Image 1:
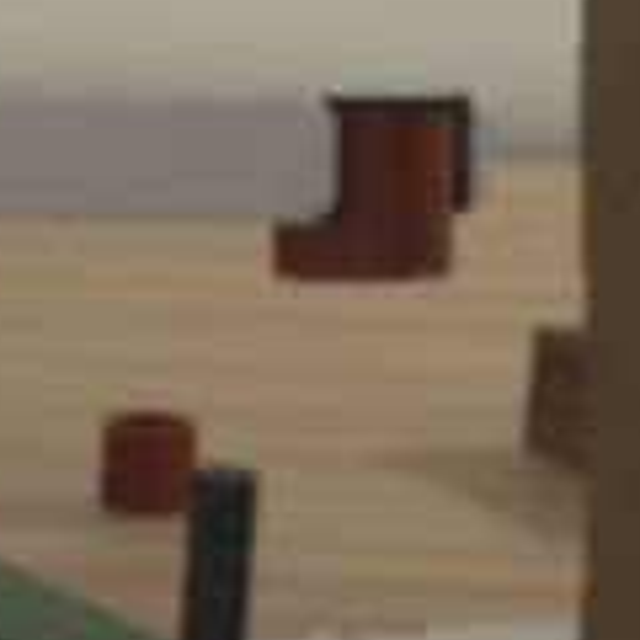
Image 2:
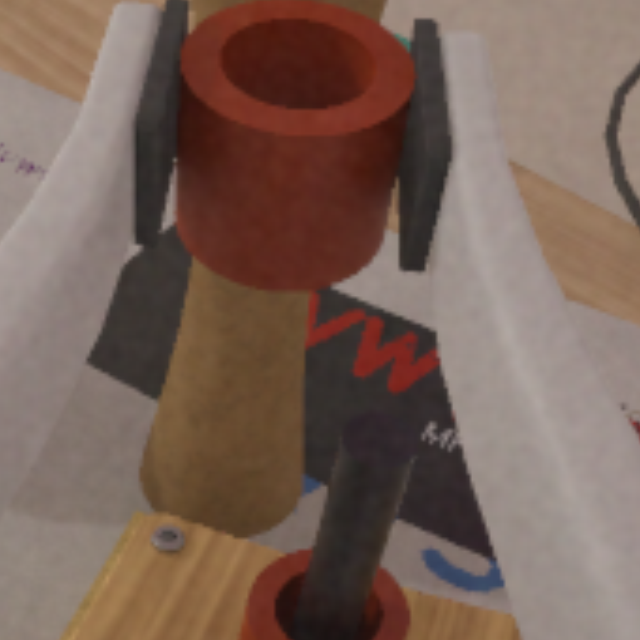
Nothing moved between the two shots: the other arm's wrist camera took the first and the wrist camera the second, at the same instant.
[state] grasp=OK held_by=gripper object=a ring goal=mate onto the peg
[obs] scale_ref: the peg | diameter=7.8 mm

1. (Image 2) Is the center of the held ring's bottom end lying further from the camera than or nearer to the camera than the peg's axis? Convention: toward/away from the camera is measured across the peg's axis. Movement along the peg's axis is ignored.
Further
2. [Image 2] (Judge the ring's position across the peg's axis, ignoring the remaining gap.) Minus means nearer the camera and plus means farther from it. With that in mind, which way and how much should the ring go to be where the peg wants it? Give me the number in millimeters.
-4.5 mm
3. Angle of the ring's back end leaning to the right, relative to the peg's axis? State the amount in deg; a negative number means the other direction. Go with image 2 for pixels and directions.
-1
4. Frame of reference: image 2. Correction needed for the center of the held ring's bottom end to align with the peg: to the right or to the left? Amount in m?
0.0138 m right
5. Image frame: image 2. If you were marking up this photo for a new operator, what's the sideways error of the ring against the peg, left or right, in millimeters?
Left, 13.8 mm
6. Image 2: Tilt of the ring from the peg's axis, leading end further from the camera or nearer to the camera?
Further
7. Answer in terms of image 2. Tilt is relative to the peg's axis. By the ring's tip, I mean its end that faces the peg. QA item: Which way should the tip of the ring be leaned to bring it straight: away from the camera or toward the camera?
The tip should be leaned 7° toward the camera.
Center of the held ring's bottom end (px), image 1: x=361, y=276
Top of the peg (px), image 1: x=225, y=473
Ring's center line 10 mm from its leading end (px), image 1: x=362, y=184
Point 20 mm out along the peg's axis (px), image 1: x=239, y=295
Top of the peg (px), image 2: x=380, y=439
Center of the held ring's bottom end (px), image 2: x=280, y=217
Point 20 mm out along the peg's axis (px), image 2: x=419, y=290
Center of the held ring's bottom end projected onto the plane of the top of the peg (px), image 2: x=254, y=384
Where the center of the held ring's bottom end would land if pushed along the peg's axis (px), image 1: x=344, y=469
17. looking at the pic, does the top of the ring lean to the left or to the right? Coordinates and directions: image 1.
left
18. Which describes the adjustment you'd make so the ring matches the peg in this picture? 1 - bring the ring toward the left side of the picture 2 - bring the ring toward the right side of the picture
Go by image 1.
1
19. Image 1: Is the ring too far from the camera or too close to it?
Too far from the camera, by 6.2 mm.
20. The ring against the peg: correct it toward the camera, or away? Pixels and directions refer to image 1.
toward the camera
